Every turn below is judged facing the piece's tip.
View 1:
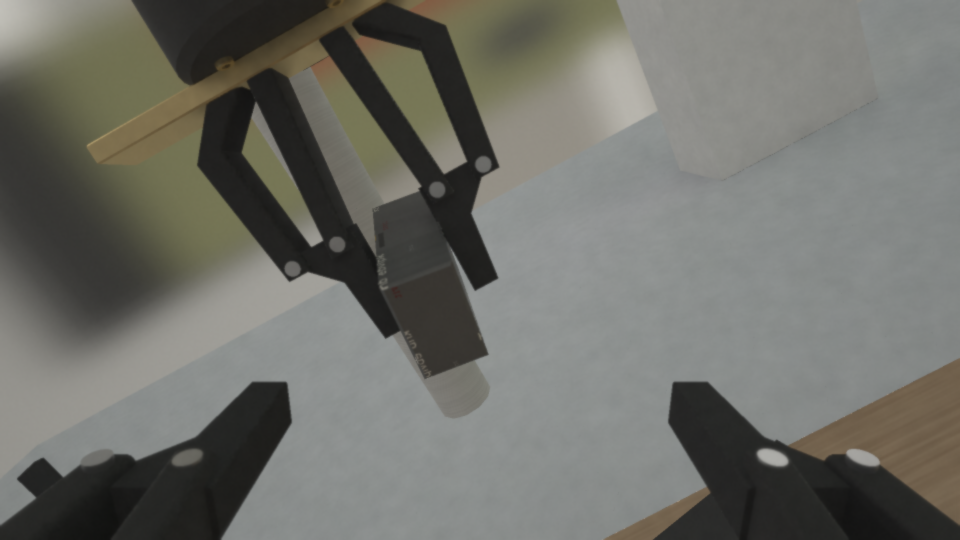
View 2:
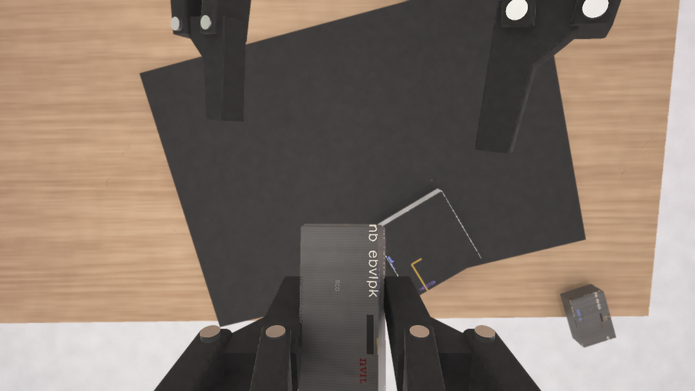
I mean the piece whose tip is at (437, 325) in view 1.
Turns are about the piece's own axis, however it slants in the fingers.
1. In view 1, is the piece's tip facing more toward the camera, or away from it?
toward

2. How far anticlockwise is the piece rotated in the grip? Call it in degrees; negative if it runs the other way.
-9
